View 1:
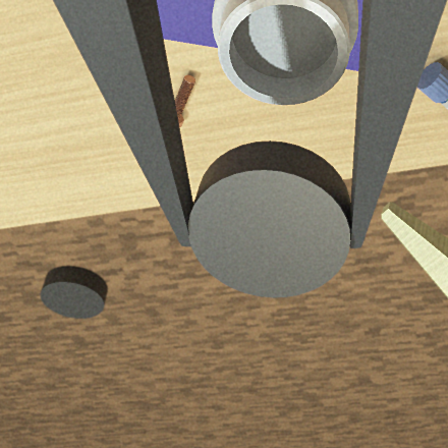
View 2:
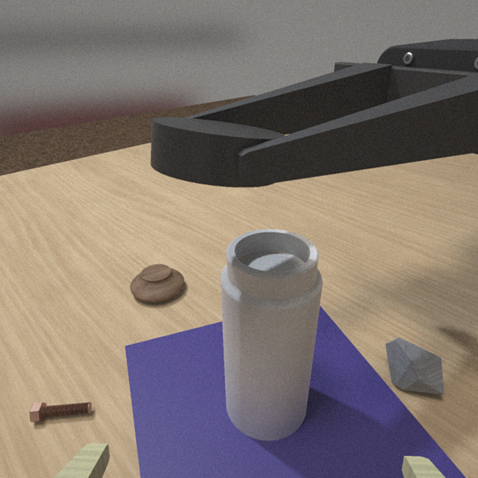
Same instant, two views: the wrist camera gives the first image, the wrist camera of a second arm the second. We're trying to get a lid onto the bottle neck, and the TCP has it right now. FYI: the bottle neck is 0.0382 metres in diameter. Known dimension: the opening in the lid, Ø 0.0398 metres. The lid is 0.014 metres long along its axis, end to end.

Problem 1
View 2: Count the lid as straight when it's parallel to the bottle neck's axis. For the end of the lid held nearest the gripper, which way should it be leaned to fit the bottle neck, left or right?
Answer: left
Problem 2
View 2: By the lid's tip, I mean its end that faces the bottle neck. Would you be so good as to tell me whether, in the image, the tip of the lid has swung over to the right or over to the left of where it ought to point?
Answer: It has swung 8° over to the left.
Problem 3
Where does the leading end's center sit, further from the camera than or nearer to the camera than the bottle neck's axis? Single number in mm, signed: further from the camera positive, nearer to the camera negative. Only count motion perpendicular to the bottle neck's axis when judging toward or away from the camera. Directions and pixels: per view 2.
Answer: -11
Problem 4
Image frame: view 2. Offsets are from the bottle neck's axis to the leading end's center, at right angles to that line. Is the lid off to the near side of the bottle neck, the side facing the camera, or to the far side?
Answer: near
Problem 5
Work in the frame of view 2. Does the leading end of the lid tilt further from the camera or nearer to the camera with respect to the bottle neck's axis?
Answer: Nearer
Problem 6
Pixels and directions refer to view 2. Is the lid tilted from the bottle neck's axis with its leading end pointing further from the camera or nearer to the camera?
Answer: Nearer
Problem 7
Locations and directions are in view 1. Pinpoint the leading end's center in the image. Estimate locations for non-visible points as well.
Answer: (273, 207)
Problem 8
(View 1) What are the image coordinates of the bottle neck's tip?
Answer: (283, 54)
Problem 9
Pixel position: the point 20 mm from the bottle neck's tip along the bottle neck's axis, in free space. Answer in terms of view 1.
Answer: (280, 97)
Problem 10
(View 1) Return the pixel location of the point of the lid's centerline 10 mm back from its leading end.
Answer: (270, 229)
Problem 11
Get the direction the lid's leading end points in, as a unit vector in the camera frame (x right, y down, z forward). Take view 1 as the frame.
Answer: [0.10, -0.64, 0.76]
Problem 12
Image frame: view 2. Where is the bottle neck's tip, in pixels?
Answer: (272, 250)
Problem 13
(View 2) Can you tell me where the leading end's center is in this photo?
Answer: (215, 170)
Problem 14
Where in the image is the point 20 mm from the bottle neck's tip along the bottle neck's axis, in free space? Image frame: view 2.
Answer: (273, 206)
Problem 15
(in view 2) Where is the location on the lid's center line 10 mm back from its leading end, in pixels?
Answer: (218, 140)
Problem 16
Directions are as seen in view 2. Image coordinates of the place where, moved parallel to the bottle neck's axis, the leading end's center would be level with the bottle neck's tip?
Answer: (219, 264)
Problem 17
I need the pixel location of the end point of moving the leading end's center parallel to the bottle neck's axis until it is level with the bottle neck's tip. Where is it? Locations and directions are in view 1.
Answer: (278, 118)
